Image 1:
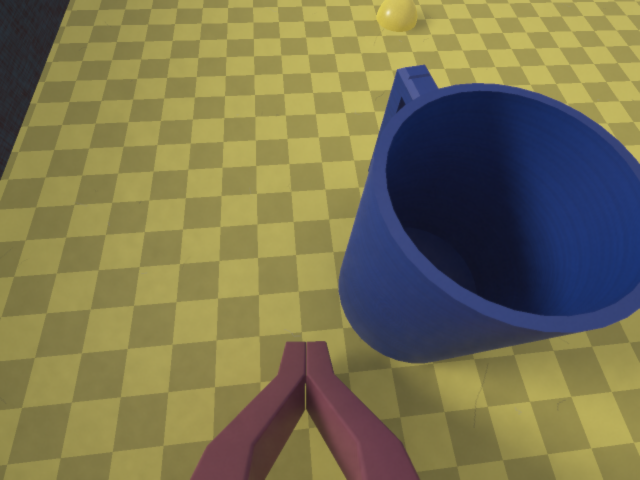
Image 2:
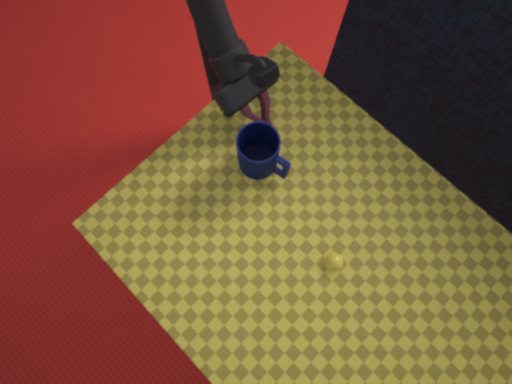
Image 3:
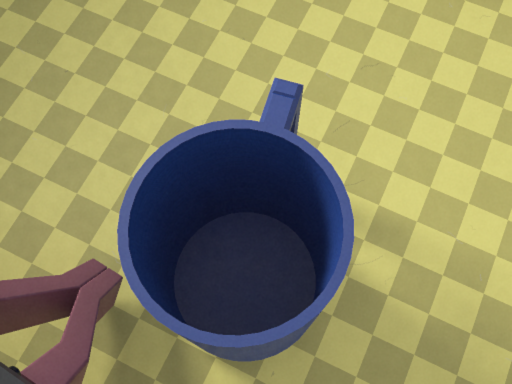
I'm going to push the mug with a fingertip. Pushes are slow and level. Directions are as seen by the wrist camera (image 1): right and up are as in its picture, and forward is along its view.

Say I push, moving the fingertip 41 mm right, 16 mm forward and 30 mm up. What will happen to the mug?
It slides along with almost no turn.
